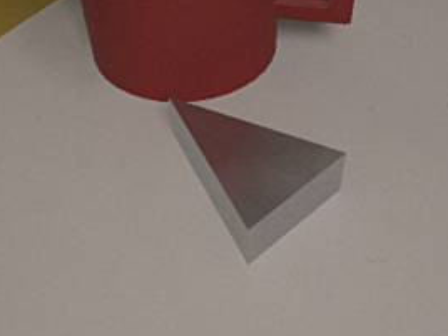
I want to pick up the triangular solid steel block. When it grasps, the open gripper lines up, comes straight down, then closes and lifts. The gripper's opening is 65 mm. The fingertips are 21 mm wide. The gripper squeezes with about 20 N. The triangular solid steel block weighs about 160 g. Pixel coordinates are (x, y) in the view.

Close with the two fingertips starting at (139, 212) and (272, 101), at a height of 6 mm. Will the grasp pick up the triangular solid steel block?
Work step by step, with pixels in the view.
Way in: clear.
The fingers overlap it by 10 mm from their tips.
Width at the pads: 22 mm
Once gripped, the pads press on it about 20° from head-on.
Weight: about 160 g
Center of mass: (251, 174), 16 mm horizontally from the middle of where it's gripped
The pads can hold that.
Answer: Yes.
